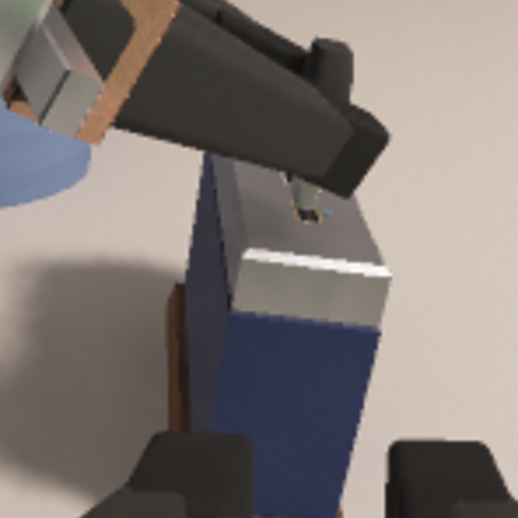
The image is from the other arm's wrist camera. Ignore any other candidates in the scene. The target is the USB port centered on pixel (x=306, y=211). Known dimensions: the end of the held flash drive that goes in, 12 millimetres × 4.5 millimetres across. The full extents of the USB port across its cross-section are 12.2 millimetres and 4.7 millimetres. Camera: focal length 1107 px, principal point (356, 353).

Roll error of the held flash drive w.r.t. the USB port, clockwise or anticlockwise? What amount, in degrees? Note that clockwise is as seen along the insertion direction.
Hard to tell from this view: somewhere between 20° clockwise and 11° anticlockwise. A closer look or another angle would help.
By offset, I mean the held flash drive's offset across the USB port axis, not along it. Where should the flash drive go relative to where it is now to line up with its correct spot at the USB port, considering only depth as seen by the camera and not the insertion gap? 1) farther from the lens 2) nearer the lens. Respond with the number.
1
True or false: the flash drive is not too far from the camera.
True
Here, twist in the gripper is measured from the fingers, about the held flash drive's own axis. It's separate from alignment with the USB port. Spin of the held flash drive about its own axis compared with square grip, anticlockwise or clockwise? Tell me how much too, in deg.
Can't tell exactly from this view: probably between 40° clockwise and 9° clockwise. A closer look or another angle would help.
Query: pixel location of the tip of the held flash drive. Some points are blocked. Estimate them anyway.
(302, 200)
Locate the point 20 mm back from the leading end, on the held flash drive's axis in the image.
(319, 112)
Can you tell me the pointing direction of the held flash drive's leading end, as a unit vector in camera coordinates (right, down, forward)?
[-0.20, 0.88, 0.44]
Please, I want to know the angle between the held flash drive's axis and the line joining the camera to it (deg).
71
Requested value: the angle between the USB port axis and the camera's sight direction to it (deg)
71
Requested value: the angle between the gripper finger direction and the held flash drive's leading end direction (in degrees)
70
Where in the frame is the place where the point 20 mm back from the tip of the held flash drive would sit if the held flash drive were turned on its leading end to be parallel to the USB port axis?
(319, 112)
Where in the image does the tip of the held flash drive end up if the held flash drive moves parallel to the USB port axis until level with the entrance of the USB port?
(297, 225)
